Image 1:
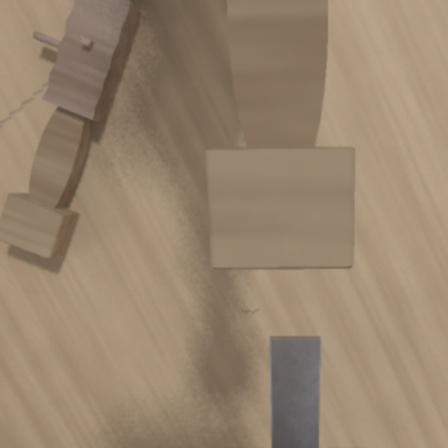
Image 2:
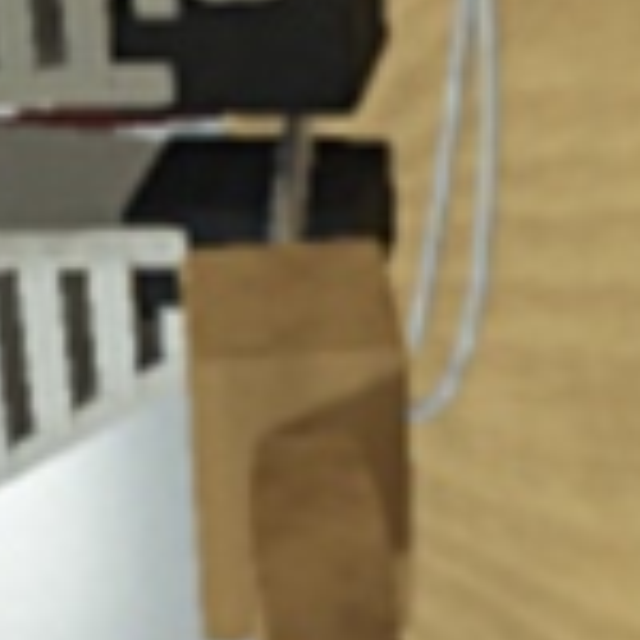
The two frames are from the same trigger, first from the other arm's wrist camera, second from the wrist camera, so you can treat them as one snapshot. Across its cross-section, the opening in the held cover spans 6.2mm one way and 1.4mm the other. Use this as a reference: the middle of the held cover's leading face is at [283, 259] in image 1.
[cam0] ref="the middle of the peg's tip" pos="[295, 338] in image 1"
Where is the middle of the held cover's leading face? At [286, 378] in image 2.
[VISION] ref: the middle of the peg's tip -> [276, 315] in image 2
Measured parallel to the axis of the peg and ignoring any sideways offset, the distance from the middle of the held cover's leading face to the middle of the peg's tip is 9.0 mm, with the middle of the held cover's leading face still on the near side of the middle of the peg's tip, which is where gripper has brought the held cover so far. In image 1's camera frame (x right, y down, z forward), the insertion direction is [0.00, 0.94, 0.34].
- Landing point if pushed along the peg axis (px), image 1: [284, 333]
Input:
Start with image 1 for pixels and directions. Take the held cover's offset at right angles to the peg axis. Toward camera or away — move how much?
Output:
1.0 mm toward the camera.
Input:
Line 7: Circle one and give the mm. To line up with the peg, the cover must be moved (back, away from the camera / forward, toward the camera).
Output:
Forward, toward the camera, 1.0 mm
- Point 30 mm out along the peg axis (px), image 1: [295, 49]
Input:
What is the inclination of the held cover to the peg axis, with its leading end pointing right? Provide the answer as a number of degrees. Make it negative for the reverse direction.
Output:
0.8
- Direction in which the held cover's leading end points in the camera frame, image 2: [-0.13, -0.39, 0.91]
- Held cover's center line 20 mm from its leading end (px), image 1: [280, 63]
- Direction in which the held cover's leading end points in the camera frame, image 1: [0.01, 0.97, 0.23]
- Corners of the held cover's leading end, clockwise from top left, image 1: [224, 250], [347, 249], [354, 269], [209, 270]
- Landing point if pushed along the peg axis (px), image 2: [294, 293]
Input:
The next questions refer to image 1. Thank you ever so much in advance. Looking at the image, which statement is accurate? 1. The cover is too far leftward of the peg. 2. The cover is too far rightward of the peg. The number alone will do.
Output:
1
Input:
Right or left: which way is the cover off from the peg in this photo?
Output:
It's off to the left.
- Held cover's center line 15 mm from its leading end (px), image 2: [309, 539]
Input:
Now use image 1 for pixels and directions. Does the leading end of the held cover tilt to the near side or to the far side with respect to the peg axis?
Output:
Near side
